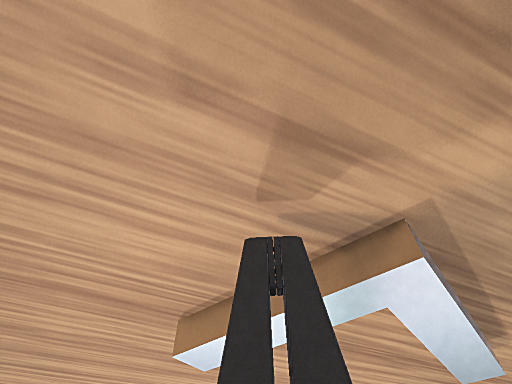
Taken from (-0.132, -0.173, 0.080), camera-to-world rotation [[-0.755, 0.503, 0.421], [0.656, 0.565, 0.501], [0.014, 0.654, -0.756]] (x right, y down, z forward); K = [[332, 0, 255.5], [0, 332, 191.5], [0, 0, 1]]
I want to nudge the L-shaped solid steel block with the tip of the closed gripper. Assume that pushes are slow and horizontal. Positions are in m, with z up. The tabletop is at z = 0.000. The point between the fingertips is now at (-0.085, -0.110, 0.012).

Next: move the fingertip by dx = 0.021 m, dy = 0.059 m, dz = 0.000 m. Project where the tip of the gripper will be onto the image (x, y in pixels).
(321, 330)

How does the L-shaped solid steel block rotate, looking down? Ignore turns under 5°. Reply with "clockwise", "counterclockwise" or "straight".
counterclockwise
